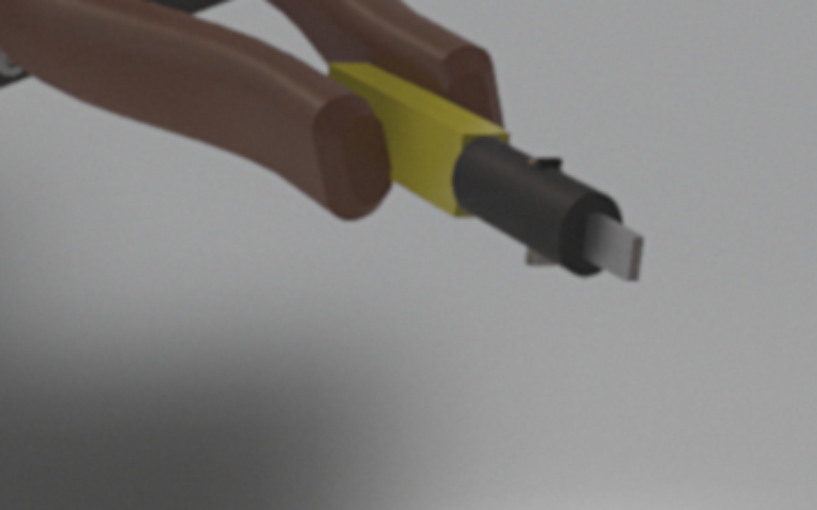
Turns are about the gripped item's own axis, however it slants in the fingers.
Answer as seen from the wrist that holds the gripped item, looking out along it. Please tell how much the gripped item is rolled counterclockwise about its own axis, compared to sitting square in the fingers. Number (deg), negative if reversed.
20
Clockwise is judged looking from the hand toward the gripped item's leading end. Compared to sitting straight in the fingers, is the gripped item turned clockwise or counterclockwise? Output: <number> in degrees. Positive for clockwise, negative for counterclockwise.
-20
